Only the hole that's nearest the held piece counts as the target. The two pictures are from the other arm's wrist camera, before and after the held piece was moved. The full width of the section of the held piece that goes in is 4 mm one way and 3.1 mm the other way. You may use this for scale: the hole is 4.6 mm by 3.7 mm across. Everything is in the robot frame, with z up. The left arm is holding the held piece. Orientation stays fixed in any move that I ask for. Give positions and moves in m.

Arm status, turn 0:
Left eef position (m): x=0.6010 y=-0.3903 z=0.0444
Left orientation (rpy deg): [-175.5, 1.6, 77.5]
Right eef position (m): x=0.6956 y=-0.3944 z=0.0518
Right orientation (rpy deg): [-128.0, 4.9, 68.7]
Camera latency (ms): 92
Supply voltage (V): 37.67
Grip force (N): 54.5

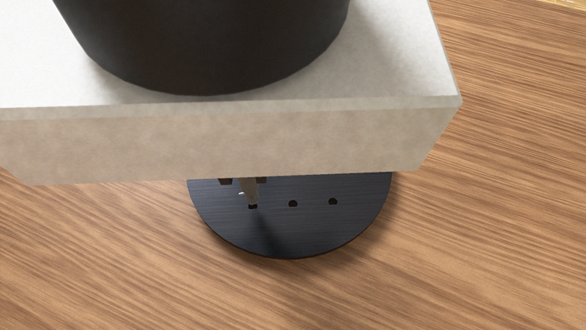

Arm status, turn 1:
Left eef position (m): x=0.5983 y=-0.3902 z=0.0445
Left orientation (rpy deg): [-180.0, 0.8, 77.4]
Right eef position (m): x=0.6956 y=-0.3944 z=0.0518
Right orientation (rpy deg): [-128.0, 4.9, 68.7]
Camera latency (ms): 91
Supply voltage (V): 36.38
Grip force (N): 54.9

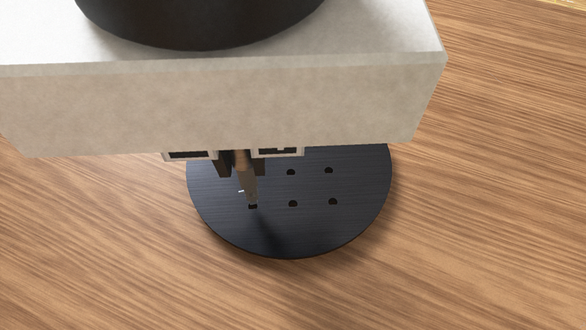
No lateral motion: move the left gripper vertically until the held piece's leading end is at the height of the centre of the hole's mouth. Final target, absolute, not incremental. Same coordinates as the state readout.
x=0.5983 y=-0.3902 z=0.0391

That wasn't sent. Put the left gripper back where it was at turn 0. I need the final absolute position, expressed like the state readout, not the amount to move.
x=0.6010 y=-0.3903 z=0.0444

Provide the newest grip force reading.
54.9 N
